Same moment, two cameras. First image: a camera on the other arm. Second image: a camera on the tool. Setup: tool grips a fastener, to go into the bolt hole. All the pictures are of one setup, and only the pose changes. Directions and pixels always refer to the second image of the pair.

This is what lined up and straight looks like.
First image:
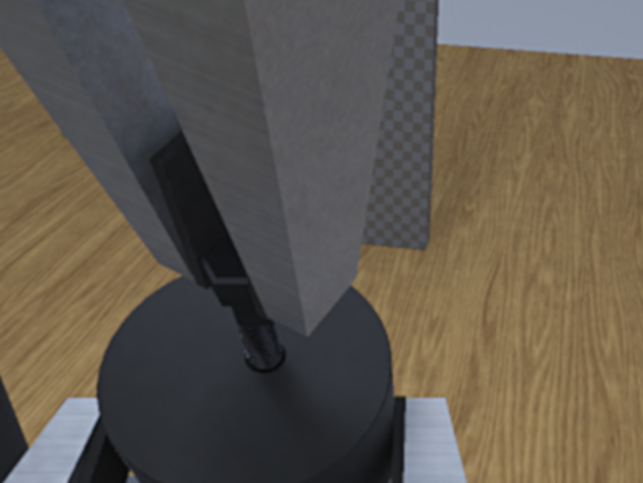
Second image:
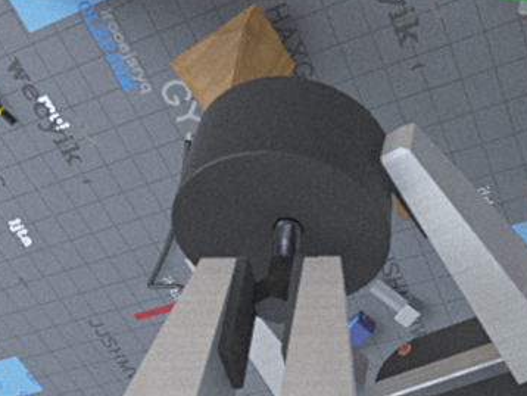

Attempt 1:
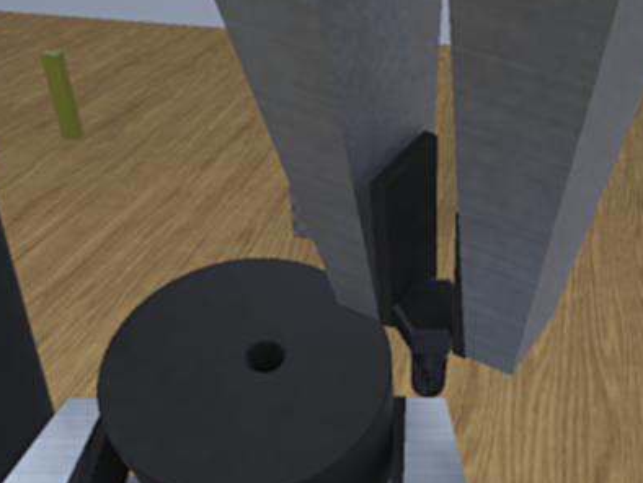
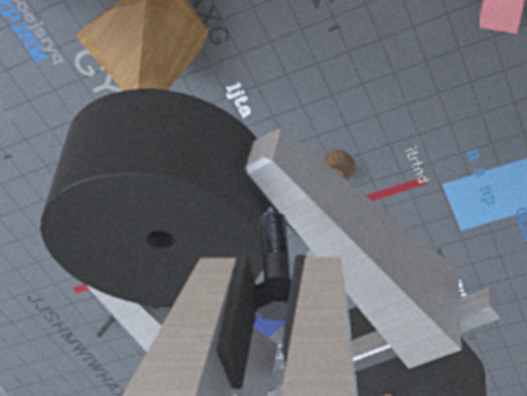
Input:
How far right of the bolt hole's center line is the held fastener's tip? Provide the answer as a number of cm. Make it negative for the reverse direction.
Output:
2.43

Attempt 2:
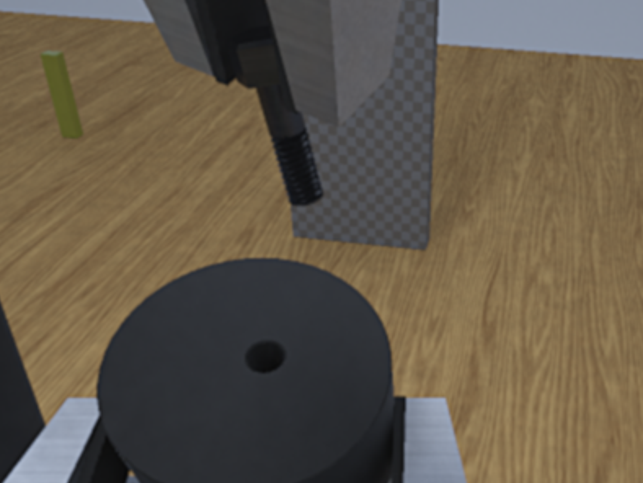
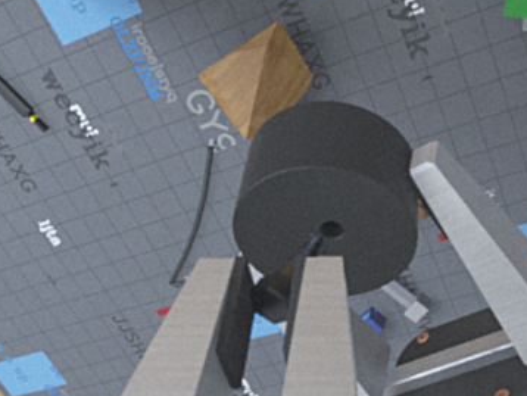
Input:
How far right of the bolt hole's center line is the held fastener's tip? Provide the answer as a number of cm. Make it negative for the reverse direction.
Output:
-0.33

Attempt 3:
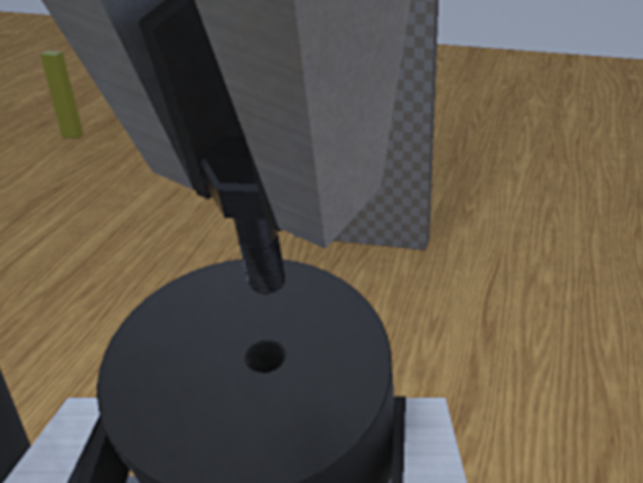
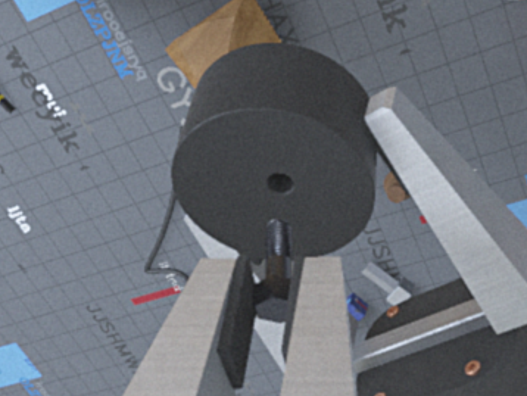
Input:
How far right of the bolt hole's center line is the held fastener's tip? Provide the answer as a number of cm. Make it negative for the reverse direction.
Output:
0.15
